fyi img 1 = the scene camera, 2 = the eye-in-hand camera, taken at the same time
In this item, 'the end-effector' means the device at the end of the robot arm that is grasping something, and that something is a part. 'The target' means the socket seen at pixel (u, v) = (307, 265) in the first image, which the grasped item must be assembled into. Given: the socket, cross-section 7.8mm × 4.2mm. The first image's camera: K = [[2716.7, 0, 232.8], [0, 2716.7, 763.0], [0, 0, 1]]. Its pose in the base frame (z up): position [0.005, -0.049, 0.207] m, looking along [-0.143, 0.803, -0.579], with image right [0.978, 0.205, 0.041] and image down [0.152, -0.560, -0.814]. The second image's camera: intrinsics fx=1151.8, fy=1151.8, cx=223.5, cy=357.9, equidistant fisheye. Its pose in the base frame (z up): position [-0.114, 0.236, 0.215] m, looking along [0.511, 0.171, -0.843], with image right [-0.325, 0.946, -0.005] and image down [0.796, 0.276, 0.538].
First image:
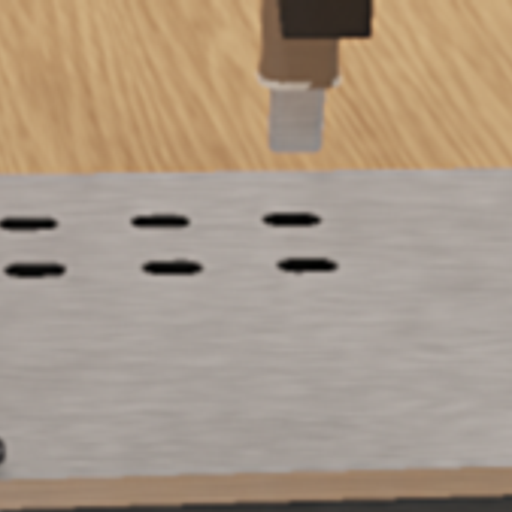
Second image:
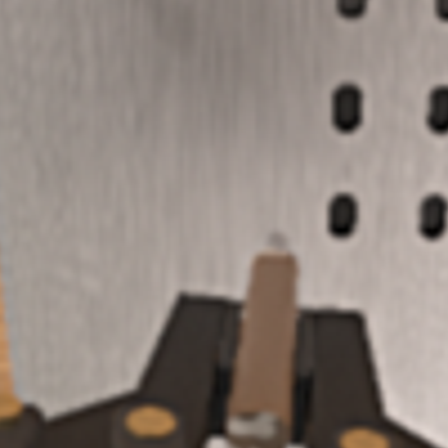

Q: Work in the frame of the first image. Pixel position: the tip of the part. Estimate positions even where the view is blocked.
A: [294, 147]
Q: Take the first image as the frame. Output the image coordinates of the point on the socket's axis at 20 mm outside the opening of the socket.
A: [316, 121]
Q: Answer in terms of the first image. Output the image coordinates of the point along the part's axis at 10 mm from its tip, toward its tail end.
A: [298, 72]
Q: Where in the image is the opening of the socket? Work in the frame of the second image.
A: [342, 216]
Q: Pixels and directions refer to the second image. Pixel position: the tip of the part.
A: [276, 252]
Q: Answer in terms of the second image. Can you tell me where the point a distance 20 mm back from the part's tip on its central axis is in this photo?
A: [268, 324]
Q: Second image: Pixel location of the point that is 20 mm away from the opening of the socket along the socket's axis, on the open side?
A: [354, 277]
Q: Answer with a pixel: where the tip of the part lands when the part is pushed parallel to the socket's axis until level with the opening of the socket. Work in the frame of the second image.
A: [271, 189]
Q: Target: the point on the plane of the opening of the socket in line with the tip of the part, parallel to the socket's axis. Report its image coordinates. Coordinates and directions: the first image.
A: [285, 303]
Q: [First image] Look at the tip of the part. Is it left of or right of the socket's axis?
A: Left
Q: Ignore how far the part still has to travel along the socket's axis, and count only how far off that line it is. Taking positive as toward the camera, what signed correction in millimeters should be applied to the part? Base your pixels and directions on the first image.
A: -12 mm
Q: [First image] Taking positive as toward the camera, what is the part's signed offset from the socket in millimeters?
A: +12 mm
